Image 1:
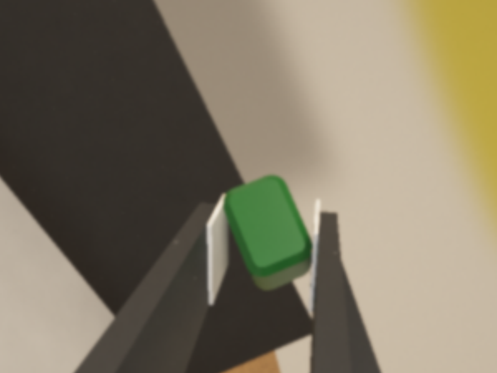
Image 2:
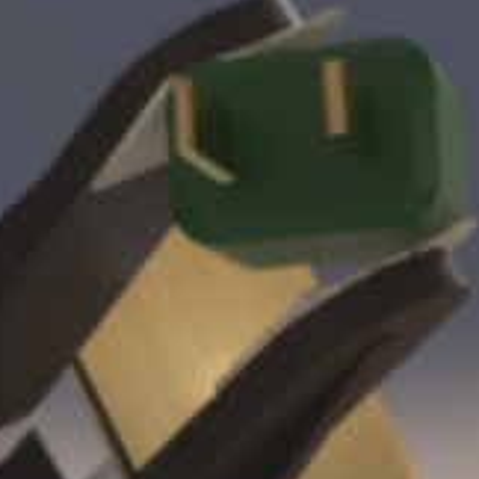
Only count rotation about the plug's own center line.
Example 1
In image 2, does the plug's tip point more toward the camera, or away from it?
toward
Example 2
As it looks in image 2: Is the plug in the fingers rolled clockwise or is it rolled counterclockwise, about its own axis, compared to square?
clockwise
